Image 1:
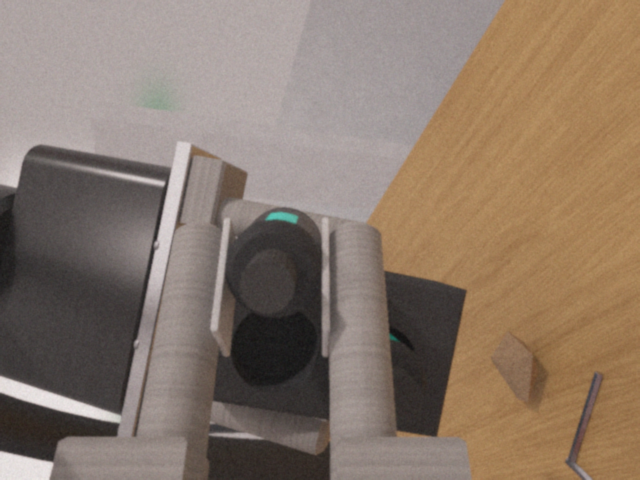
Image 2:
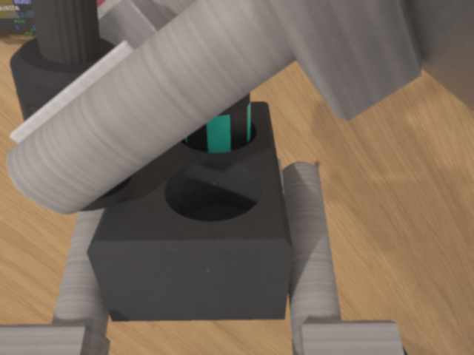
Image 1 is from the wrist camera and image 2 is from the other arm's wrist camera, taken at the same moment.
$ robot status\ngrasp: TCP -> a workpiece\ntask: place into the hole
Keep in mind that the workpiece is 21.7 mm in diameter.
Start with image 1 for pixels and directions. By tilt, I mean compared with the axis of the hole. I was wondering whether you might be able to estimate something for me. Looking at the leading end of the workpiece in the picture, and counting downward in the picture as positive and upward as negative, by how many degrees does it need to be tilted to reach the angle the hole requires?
+8°
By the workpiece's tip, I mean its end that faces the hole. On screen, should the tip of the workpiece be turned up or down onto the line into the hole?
down
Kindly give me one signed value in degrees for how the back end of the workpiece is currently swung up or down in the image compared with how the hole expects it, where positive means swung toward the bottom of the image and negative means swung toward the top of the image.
+8°
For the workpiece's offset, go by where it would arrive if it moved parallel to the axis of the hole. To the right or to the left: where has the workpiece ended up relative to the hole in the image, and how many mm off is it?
To the right, 2.5 mm
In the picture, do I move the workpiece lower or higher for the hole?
Move it lower in the picture.
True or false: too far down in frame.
False
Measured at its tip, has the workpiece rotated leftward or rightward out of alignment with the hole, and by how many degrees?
Rightward, 7°
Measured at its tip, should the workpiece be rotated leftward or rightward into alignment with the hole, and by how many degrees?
Leftward, 7°
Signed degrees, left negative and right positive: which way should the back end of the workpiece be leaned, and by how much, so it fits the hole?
+7°
